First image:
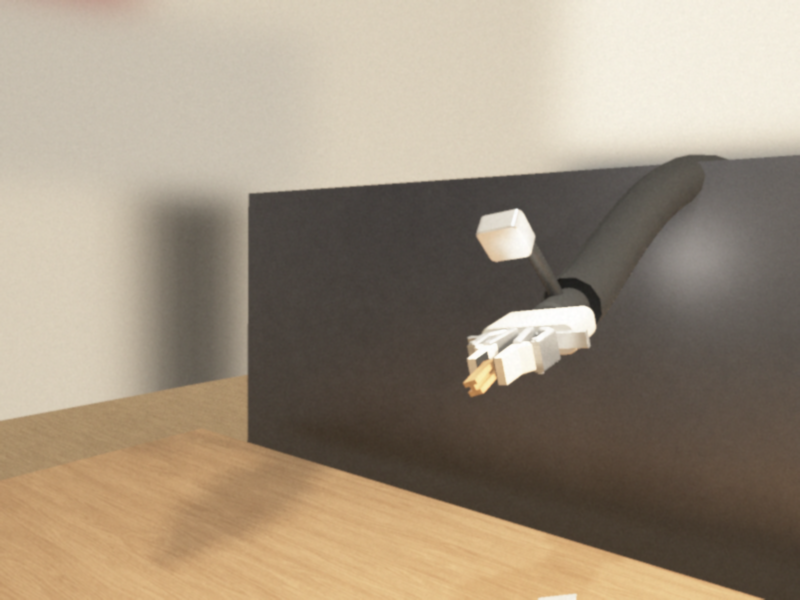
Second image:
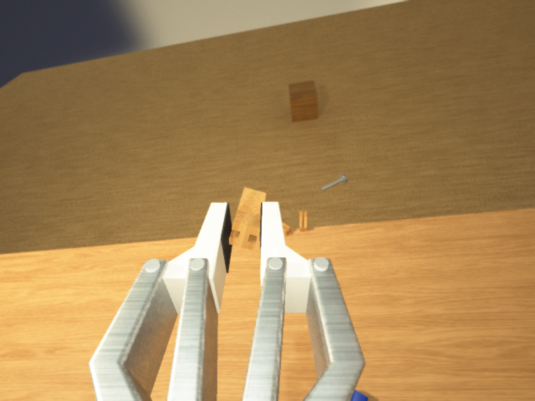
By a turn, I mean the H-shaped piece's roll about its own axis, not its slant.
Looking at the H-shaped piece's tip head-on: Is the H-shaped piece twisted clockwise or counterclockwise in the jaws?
Counterclockwise

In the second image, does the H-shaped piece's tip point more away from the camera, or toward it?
Away
